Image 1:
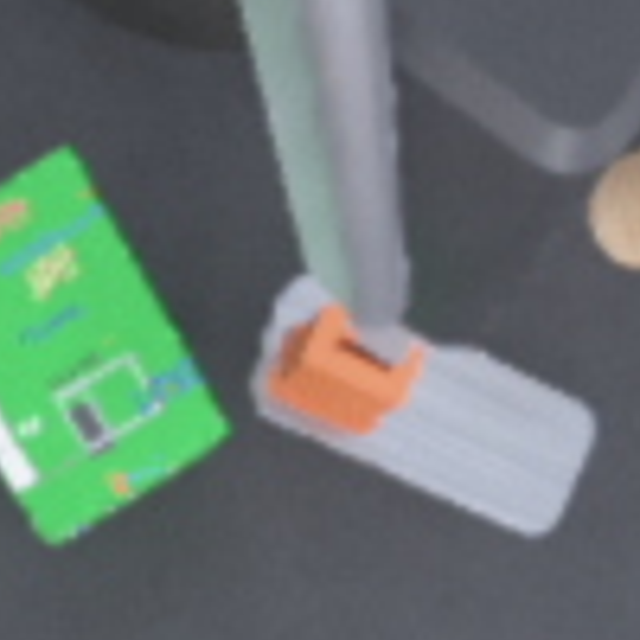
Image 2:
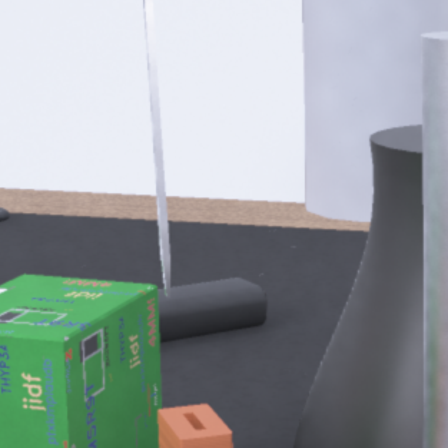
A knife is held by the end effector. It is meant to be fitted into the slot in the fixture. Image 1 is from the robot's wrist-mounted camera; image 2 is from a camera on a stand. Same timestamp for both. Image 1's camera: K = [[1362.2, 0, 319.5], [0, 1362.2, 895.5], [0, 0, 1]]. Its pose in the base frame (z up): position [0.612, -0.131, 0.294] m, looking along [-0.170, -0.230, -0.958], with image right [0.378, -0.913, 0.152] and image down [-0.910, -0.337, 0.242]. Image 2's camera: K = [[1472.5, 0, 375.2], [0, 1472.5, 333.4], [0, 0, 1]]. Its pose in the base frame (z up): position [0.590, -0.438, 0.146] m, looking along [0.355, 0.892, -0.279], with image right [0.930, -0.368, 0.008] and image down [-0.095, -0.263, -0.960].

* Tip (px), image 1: (372, 350)
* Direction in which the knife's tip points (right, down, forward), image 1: [-0.03, -0.20, 0.98]
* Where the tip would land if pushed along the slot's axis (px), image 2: (172, 420)
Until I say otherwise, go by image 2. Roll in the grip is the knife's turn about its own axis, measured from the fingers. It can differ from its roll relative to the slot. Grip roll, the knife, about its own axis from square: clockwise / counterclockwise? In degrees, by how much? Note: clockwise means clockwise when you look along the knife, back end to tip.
Counterclockwise, 16.6°
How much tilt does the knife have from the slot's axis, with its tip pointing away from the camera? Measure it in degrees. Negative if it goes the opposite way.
-6.9
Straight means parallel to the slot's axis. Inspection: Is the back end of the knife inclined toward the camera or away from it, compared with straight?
The back end is inclined 6.9° away from the camera.
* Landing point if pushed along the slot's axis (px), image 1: (344, 371)
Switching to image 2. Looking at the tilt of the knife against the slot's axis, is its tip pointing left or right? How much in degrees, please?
Right, 2.1°
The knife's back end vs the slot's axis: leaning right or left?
Left
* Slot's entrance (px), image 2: (194, 421)
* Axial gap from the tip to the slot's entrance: 26.2 mm
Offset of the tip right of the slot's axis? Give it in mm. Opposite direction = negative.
-4.5
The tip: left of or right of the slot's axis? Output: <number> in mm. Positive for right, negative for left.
-4.5
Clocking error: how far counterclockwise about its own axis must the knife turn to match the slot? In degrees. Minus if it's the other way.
10.7
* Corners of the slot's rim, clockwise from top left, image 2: (182, 413), (192, 412), (206, 429), (195, 430)
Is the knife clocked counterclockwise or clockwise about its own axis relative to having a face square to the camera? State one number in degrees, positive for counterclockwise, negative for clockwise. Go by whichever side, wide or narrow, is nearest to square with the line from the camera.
2.3
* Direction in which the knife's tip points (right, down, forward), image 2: [0.04, 0.98, 0.17]
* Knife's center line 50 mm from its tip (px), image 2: (150, 40)
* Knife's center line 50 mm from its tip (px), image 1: (402, 272)
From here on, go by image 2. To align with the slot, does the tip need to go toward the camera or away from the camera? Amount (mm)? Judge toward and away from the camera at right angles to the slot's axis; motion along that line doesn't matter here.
Toward, 1.2 mm
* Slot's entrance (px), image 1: (364, 354)
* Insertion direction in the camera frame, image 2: [-0.01, 0.96, 0.28]
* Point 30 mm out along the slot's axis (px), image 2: (190, 278)
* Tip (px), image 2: (168, 296)
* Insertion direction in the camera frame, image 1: [-0.15, -0.24, 0.96]
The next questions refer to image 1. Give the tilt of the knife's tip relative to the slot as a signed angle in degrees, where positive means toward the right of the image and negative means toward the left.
+6.8°
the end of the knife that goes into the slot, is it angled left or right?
right
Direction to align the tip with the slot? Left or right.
Right
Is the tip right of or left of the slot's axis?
Left
